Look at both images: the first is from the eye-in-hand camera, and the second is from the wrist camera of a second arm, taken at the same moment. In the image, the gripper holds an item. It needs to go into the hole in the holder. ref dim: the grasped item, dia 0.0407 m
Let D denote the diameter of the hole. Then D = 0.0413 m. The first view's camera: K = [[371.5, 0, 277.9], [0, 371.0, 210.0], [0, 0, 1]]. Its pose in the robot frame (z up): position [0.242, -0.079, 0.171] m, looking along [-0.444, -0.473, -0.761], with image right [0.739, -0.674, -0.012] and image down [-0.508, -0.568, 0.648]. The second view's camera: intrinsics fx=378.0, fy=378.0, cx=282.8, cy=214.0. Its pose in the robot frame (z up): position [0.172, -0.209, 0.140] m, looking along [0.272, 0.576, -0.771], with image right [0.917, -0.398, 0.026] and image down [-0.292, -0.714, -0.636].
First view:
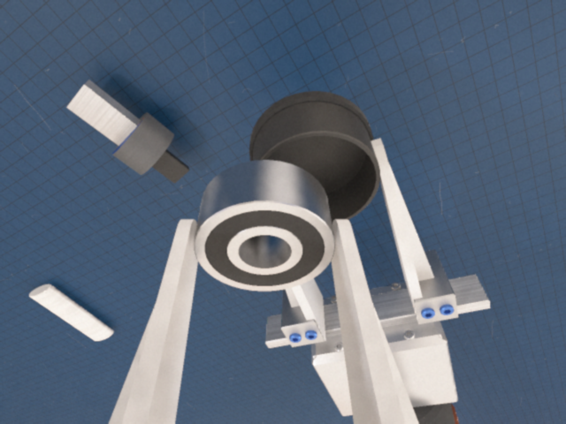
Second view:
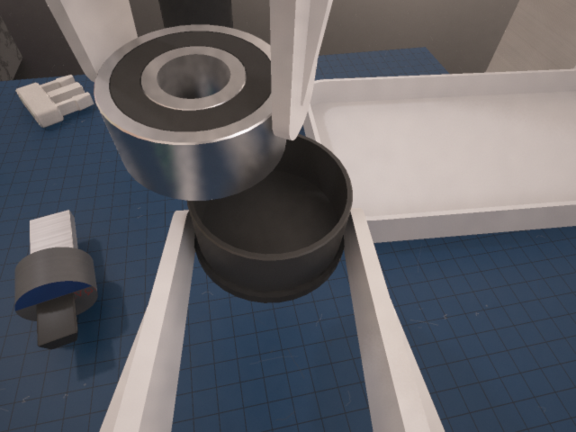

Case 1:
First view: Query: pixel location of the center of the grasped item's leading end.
[265, 210]
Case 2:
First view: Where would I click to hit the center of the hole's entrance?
[315, 186]
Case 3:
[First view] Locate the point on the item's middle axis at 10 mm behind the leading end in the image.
[265, 233]
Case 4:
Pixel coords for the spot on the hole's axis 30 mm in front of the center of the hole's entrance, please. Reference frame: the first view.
[326, 254]
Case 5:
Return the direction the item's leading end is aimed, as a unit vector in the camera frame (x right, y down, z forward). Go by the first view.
[-0.02, -0.70, 0.71]
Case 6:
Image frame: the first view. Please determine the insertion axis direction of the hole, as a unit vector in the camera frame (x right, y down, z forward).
[-0.02, -0.70, 0.71]
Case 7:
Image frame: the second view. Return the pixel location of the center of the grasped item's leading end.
[204, 135]
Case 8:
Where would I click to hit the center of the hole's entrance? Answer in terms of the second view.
[270, 186]
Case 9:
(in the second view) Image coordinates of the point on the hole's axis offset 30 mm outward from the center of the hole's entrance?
[271, 92]
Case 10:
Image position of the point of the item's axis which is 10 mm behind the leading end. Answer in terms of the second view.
[199, 102]
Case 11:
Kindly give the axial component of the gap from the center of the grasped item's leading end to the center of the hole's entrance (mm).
12
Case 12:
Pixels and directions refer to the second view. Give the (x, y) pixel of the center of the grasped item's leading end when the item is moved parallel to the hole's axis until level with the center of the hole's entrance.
[210, 167]
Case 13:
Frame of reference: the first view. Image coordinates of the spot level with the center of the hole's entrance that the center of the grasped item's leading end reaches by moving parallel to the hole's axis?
[265, 186]
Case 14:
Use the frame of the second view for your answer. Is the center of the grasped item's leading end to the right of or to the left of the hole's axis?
Left
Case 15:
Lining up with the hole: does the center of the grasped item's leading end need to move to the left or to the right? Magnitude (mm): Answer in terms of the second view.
16 mm right
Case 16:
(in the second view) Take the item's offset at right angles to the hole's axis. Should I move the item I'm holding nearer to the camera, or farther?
I should move it nearer.
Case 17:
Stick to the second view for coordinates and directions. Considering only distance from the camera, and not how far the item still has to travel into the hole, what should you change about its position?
Move it closer to the camera
